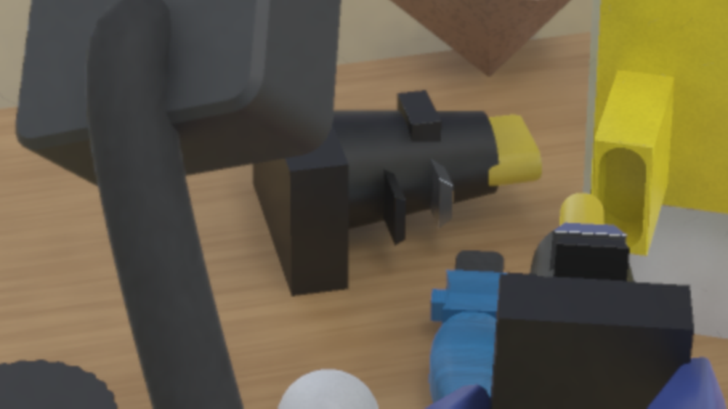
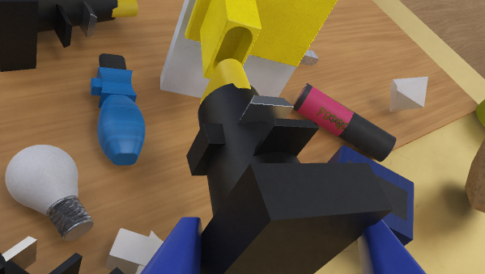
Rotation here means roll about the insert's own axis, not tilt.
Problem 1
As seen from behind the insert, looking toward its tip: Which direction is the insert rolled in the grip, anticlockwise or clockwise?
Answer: Clockwise
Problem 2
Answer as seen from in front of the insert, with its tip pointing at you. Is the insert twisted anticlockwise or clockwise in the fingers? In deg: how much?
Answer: Anticlockwise, 27°
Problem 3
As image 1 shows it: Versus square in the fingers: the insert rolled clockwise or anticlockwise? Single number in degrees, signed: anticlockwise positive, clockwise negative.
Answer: -27
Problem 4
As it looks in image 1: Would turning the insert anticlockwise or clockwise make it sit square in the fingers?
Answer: Anticlockwise
